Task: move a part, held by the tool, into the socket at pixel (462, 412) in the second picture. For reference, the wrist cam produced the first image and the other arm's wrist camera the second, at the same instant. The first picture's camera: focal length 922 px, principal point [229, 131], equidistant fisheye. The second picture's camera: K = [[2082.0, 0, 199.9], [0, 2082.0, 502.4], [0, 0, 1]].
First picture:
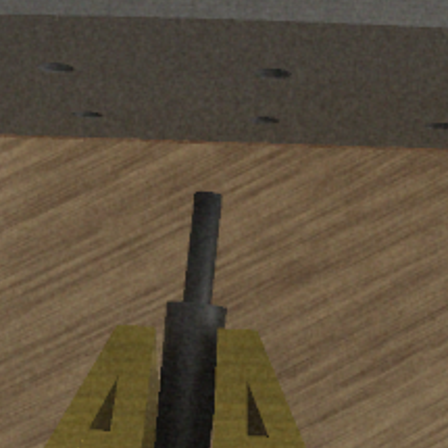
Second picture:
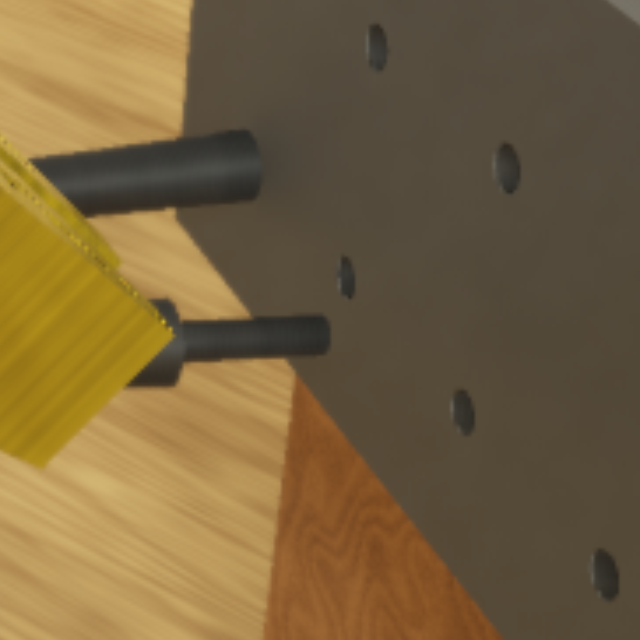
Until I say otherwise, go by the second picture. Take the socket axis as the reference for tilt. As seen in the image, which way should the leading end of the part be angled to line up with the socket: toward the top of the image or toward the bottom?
top
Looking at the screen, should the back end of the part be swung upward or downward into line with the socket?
downward
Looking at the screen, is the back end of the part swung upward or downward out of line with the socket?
upward
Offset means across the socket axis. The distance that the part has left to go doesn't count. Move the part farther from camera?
No
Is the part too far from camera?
Yes
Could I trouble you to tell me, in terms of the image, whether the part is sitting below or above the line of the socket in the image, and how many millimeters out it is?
Above, 8.5 mm
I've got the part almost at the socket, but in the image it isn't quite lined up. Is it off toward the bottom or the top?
top
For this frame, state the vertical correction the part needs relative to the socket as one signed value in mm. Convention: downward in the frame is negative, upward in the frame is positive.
-8.5 mm
